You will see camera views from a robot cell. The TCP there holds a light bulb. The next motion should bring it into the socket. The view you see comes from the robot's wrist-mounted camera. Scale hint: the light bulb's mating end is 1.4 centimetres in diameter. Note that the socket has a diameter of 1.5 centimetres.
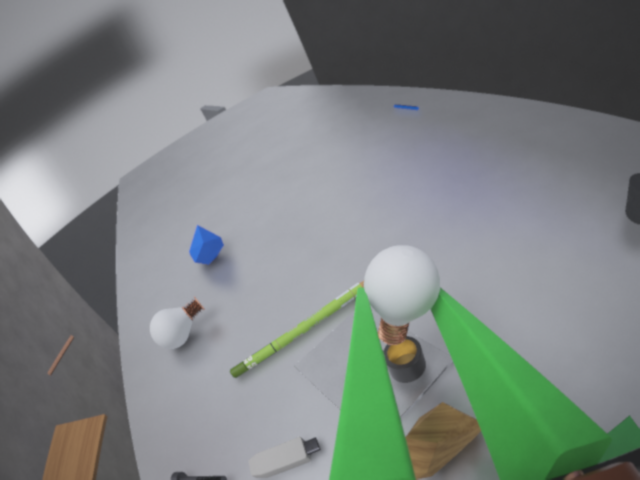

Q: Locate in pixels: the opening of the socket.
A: (401, 351)

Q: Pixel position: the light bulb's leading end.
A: (392, 334)

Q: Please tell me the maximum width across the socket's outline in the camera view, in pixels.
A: 30

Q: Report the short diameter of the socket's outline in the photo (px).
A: 24

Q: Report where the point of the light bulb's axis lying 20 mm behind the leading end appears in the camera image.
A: (398, 304)

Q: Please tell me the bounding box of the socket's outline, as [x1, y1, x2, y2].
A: [387, 339, 416, 364]

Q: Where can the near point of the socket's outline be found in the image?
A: (406, 363)

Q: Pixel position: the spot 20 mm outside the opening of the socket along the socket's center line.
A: (392, 328)

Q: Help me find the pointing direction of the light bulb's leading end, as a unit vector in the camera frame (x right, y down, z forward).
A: [0.00, 0.83, 0.56]

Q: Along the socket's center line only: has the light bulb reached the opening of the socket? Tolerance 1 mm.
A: No

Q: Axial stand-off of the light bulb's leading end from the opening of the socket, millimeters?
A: 14.0 mm

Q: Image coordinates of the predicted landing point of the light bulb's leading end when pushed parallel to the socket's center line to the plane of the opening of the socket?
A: (398, 350)

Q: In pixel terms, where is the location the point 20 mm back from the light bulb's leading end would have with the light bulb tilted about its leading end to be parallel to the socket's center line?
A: (381, 308)

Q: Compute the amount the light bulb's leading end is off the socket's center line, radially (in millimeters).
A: 2.0
